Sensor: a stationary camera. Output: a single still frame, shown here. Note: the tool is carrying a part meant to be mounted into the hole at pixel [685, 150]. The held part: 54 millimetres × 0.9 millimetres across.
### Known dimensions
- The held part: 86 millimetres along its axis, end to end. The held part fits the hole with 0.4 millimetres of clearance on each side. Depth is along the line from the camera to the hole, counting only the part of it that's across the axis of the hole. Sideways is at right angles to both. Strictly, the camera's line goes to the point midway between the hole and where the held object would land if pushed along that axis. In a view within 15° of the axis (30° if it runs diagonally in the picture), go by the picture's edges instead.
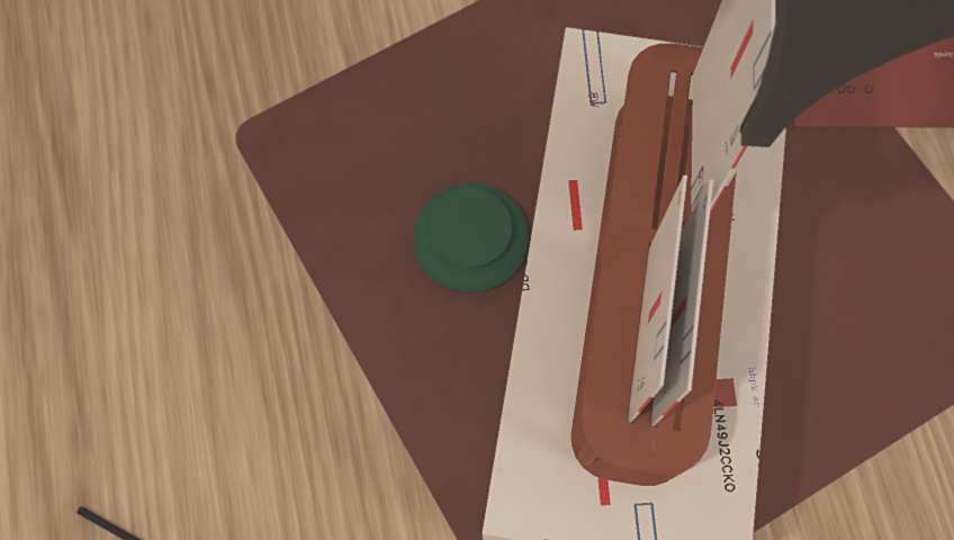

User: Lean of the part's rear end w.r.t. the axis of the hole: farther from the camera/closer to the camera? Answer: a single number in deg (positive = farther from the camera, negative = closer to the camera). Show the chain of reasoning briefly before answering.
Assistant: If it were straight, the part would be seen about 27° from end-on
It's seen about 27° from end-on
Its rear end leans 27 - 27 = 0°
=> 0
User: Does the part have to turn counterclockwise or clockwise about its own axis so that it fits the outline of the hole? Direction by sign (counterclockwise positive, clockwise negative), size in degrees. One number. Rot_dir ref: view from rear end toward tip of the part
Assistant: -5
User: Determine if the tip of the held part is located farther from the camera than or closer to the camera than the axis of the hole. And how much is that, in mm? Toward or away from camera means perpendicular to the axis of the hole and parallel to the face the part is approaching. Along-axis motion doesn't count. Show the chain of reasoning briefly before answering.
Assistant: Tip at (693, 154), hole at (685, 150)
Gap along the axis ≈ 9.4 mm
Pushed straight in, it lands at (687, 167)
Its miss has a component of 14.9 px closer to the camera
Scale that way ≈ 2.92 px/mm
Offset = 14.9 / 2.92 = 5.1 mm
=> 5.1 mm closer
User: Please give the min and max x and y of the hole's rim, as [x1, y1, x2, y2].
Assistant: [673, 74, 697, 230]
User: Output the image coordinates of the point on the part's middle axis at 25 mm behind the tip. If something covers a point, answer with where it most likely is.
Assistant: (711, 115)
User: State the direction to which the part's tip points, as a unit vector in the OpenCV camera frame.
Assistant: [0.01, 0.31, 0.95]
